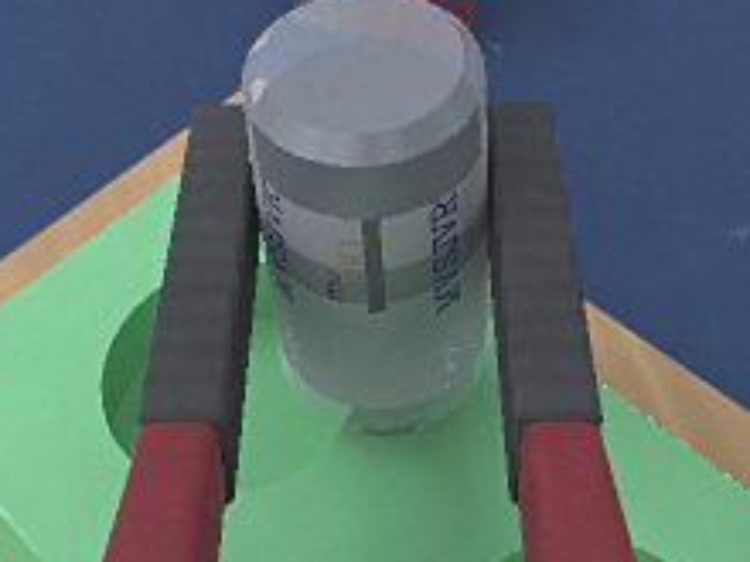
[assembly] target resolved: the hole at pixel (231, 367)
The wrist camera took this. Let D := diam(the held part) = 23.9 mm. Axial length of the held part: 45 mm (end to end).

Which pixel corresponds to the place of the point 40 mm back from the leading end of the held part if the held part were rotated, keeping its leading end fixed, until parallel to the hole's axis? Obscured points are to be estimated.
[380, 87]
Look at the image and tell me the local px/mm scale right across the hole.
8.7
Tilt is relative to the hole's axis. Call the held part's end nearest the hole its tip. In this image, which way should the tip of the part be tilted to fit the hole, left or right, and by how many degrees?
Left, 2 degrees
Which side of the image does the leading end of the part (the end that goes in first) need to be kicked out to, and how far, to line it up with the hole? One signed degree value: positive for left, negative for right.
2°
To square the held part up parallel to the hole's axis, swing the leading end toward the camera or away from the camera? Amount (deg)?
toward, 1°
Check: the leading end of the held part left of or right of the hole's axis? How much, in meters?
right, 0.0177 m
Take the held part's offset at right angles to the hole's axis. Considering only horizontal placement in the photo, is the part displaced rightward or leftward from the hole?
It's displaced rightward.
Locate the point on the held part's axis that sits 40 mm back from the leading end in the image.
[364, 94]
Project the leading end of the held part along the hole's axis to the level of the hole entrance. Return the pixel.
[384, 358]
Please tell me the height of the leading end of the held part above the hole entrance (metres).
0.0021 m
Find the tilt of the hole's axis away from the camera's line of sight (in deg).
36°
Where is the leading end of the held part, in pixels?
[384, 346]
